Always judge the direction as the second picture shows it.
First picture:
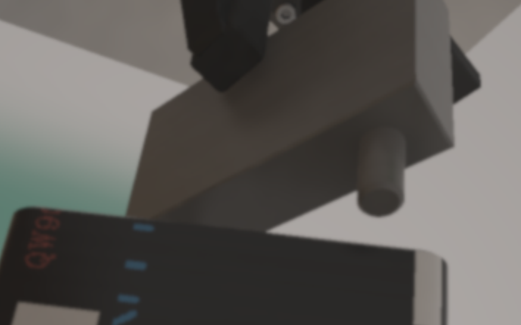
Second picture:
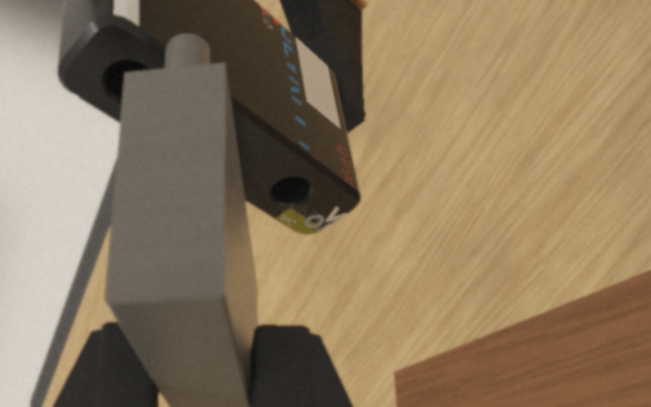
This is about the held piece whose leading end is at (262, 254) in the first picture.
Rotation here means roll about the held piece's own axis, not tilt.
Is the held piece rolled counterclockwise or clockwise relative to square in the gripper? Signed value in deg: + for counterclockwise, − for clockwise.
8.8
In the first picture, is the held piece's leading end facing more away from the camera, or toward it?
toward
